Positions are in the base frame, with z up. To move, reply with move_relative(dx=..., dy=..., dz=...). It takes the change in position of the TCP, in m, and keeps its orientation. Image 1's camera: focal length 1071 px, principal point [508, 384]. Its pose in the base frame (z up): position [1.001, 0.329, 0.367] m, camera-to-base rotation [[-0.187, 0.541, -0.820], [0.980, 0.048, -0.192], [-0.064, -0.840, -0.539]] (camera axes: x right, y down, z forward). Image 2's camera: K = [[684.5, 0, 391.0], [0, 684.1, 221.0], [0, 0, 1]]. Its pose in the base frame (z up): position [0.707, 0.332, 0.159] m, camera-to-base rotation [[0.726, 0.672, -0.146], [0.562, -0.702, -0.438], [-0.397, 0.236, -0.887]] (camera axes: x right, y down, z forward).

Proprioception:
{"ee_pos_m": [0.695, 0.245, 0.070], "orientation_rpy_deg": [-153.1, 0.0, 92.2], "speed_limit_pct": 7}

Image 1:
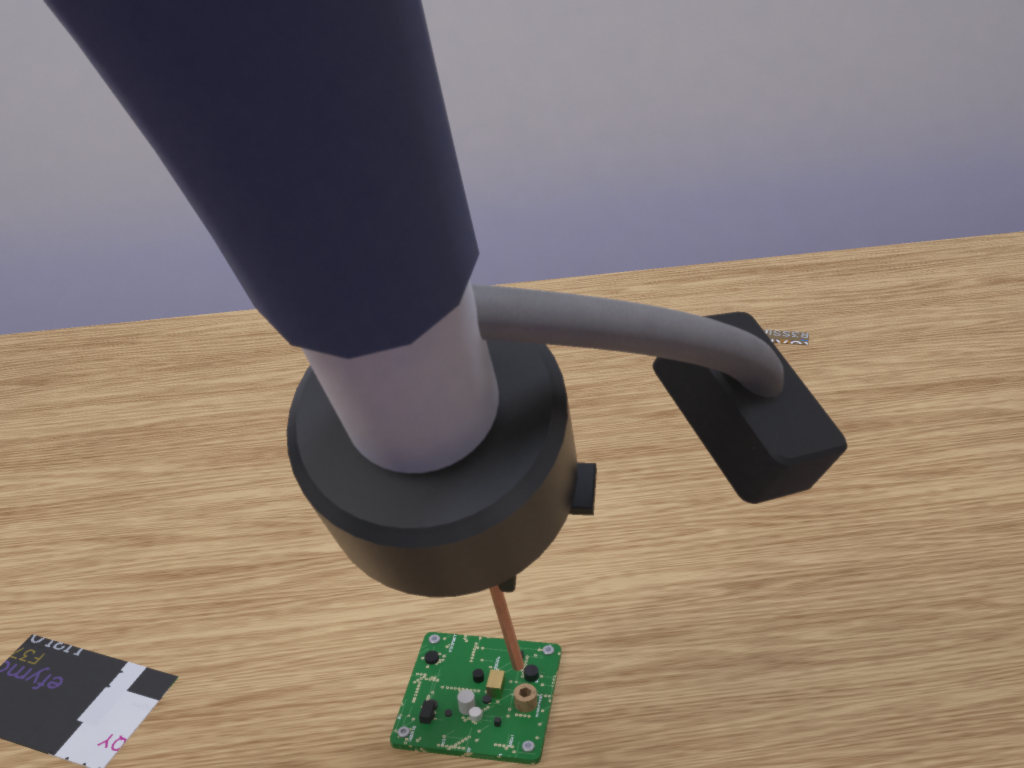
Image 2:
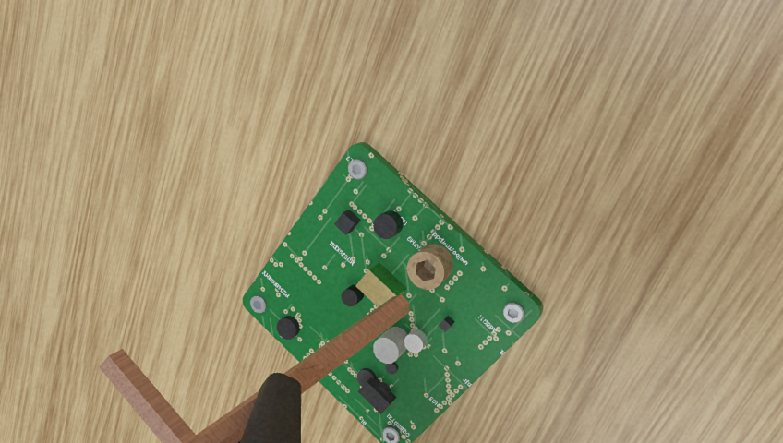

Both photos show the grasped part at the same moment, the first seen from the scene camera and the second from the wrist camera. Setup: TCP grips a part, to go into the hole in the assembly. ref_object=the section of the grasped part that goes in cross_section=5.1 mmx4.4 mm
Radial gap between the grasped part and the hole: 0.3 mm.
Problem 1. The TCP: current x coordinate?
0.695
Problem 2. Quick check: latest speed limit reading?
7%
